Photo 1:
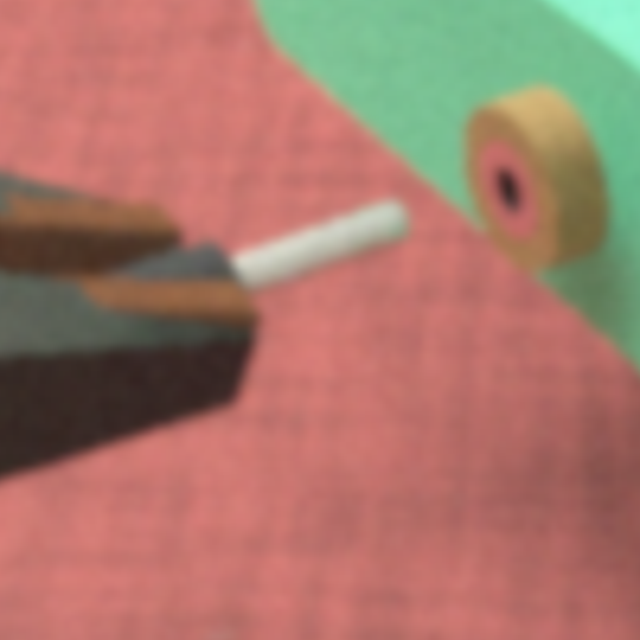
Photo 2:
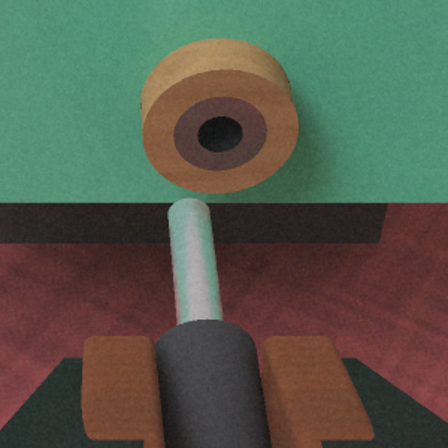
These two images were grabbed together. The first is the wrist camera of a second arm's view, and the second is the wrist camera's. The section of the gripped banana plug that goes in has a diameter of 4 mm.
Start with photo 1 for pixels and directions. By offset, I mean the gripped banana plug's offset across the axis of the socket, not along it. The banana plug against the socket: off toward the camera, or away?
away
